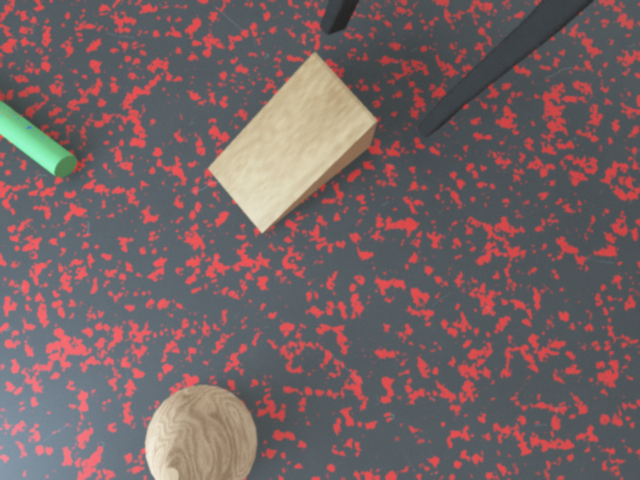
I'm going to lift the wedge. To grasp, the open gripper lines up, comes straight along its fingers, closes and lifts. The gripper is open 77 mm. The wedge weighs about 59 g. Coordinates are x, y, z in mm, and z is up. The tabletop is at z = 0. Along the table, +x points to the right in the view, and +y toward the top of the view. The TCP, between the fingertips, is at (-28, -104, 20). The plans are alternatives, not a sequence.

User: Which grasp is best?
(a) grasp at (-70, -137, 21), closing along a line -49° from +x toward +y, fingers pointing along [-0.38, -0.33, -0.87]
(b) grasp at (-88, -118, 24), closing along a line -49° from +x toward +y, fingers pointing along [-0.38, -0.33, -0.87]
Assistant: (a)
